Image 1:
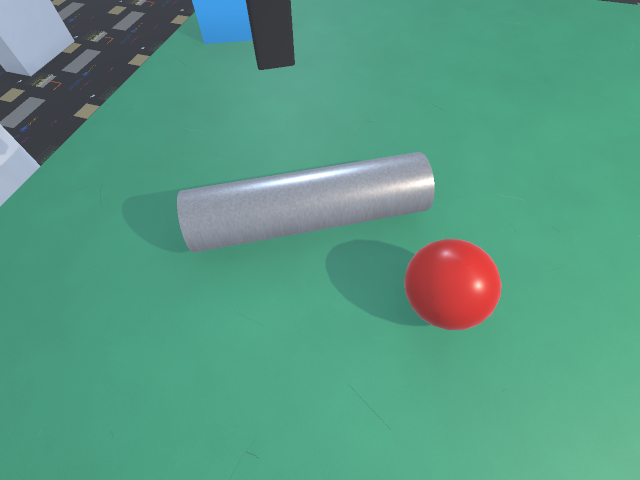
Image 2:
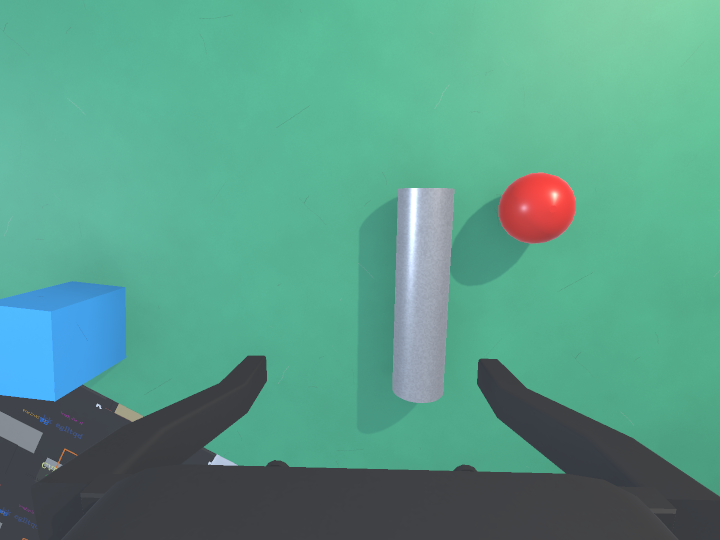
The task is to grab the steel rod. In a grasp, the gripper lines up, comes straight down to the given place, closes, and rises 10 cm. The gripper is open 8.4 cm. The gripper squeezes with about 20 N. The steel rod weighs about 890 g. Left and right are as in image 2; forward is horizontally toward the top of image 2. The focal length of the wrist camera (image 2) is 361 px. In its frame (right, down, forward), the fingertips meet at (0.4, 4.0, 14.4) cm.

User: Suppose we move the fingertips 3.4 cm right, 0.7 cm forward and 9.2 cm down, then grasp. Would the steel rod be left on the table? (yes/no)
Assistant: no
